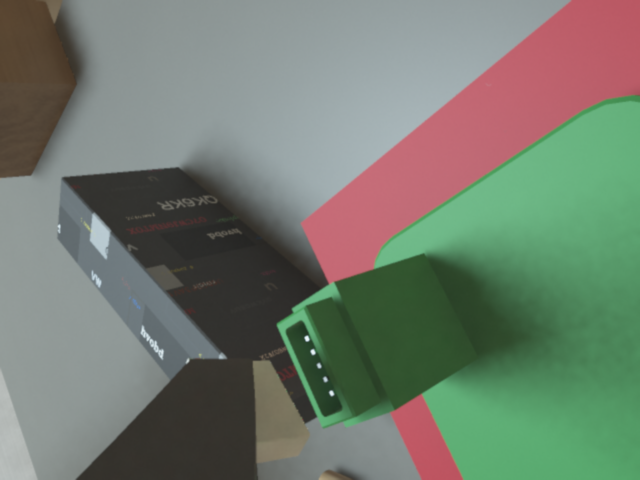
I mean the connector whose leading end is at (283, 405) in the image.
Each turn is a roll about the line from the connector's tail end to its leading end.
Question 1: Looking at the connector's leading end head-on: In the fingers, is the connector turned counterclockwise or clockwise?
Counterclockwise
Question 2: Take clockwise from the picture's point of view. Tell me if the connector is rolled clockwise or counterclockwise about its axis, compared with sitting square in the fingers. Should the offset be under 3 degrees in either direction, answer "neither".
Clockwise
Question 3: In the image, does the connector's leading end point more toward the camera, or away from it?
Away
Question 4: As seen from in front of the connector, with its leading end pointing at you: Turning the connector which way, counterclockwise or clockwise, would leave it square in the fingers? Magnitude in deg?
Clockwise, 22 degrees
